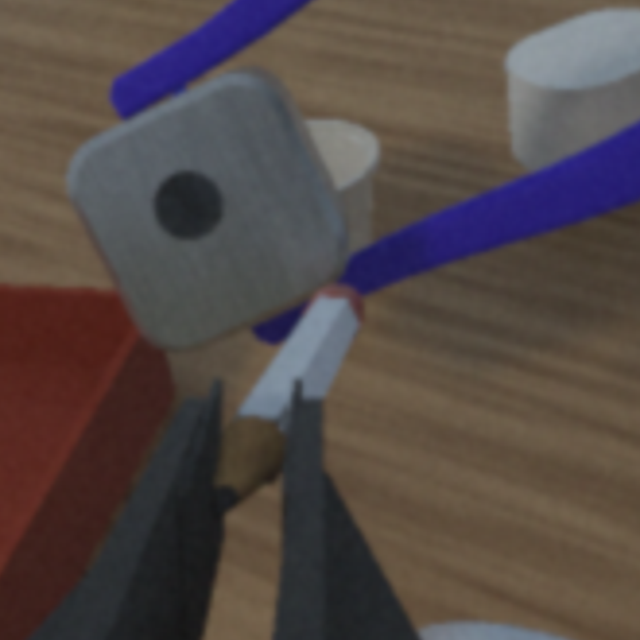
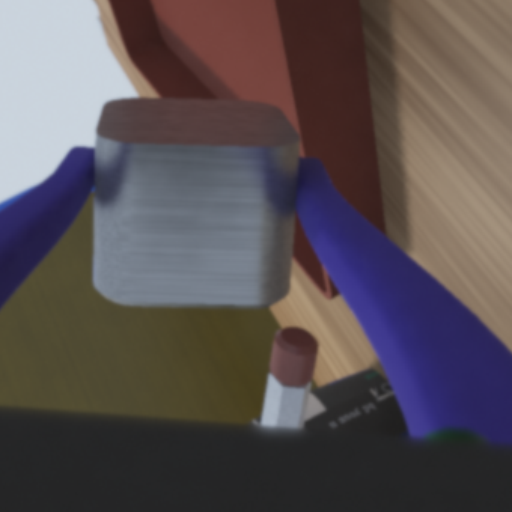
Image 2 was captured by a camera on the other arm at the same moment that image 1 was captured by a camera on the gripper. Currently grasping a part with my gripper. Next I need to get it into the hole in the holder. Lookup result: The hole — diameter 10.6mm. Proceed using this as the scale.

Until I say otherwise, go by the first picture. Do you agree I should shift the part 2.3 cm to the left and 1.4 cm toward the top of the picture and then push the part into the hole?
No. Tilt the part's rear end 7.2° to the right, pivoting on its leading end. Then make that move, and slide it straight in.
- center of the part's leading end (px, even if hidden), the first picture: x=338, y=309
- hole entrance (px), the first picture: x=188, y=206
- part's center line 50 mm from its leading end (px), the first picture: x=282, y=403
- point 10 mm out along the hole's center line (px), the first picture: x=180, y=215
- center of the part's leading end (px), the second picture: x=297, y=336
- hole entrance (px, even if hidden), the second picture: x=173, y=262
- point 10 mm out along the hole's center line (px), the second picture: x=172, y=308
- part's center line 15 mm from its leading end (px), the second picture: x=286, y=403
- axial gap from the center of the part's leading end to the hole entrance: 0.7 cm
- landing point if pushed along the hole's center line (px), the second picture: x=300, y=299
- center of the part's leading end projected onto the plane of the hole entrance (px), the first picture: x=338, y=299
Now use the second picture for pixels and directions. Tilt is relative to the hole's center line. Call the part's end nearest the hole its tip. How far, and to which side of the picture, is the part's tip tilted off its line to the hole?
4.2° to the right
